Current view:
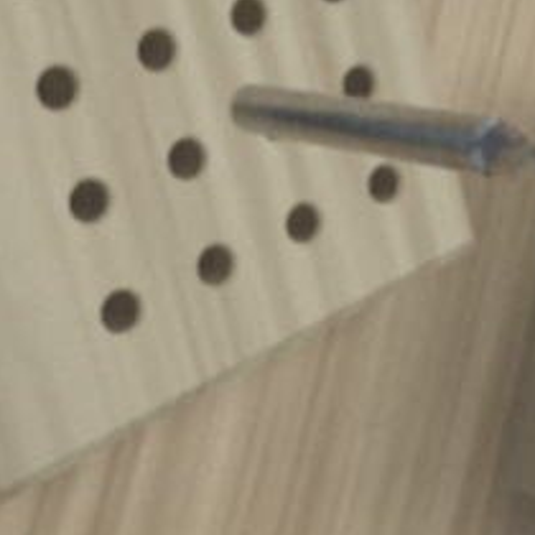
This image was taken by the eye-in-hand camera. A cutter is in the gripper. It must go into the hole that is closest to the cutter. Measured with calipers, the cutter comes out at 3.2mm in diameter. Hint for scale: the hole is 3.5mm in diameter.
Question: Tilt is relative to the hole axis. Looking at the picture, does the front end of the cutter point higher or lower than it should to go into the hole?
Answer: higher

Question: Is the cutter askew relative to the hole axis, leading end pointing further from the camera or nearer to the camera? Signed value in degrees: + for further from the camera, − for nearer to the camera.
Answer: -1.1

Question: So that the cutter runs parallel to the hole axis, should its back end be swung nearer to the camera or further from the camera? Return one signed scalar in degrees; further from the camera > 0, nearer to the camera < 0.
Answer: -1.1
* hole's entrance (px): (58,88)
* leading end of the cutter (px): (248,107)
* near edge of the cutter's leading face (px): (227,106)
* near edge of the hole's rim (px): (37,87)
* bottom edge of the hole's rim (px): (56,111)
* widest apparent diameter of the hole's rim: 45 px
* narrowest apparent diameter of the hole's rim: 40 px
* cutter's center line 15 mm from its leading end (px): (398,131)
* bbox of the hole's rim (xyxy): [37, 66, 77, 111]
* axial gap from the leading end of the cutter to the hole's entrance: 25.8 mm
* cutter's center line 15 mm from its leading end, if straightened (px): (395,120)
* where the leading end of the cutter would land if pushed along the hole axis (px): (64,92)
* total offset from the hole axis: 0.6 mm
